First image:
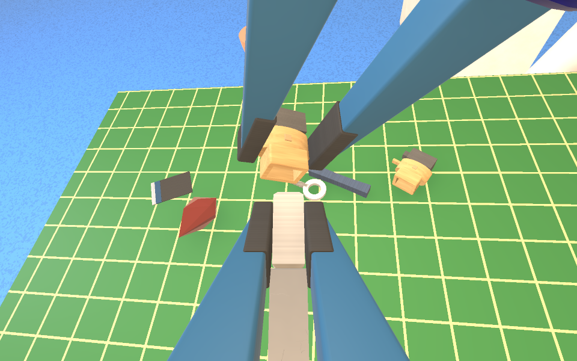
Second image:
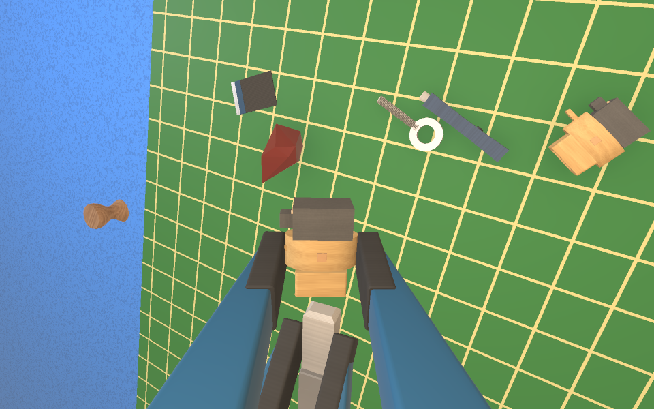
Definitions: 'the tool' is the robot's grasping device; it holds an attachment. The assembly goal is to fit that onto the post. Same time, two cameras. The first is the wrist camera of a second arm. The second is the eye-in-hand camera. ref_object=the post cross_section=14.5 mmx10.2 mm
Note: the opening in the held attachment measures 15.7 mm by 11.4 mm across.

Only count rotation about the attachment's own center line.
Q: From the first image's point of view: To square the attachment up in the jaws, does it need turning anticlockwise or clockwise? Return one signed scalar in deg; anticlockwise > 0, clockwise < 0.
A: 3
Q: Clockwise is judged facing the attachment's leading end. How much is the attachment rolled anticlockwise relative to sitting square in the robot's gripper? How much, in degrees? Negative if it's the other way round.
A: -3
